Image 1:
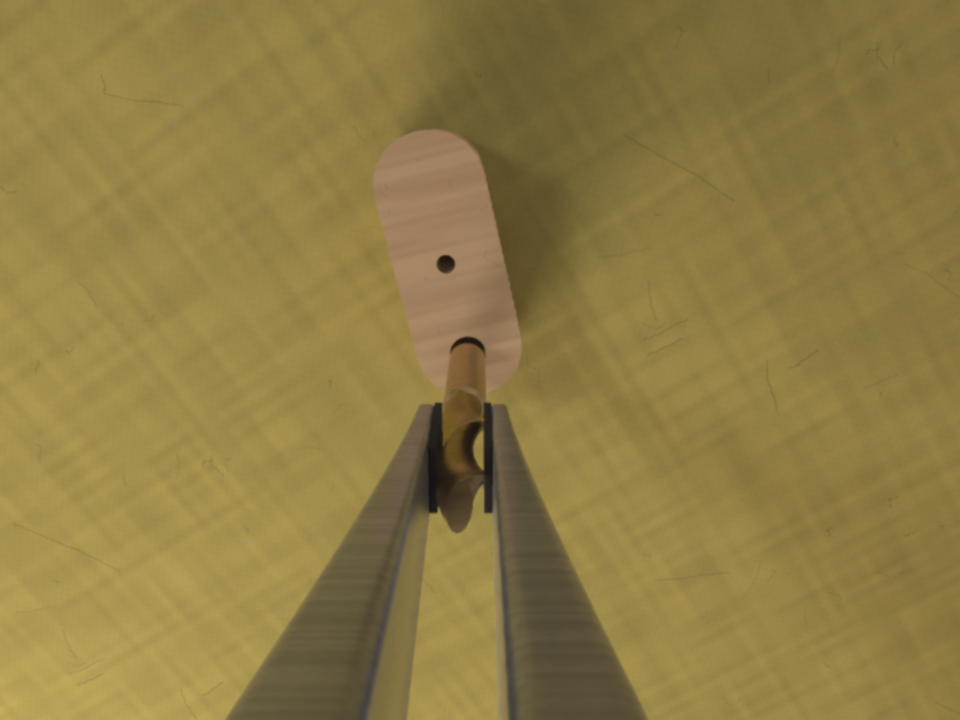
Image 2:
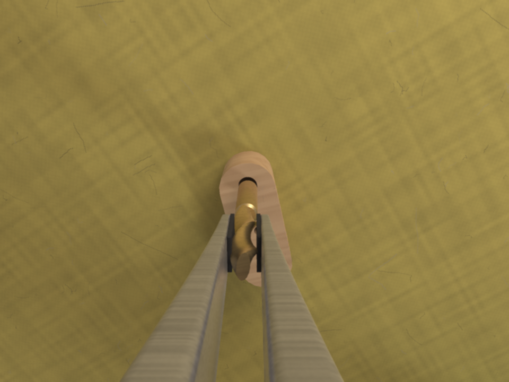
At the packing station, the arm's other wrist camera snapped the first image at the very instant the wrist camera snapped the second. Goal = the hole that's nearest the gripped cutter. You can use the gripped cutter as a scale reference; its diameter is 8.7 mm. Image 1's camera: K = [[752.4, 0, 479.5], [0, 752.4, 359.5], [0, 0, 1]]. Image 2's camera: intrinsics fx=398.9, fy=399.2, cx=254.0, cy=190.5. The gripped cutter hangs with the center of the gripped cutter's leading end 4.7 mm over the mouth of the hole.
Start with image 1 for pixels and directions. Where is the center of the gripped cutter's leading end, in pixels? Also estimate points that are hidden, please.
[467, 359]
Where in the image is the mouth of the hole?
[467, 354]
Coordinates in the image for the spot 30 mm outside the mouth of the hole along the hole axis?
[465, 395]
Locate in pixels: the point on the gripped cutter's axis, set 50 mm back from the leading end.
[462, 443]
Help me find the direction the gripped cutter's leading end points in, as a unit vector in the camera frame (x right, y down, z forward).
[0.00, -0.30, 0.96]
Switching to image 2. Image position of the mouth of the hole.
[247, 186]
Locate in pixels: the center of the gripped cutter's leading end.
[247, 189]
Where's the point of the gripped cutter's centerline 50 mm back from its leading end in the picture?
[245, 233]
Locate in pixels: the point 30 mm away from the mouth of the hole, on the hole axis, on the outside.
[246, 208]
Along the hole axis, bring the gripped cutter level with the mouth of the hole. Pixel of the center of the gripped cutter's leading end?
[247, 186]
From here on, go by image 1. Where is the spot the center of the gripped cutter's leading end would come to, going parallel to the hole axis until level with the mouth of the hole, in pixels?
[467, 354]
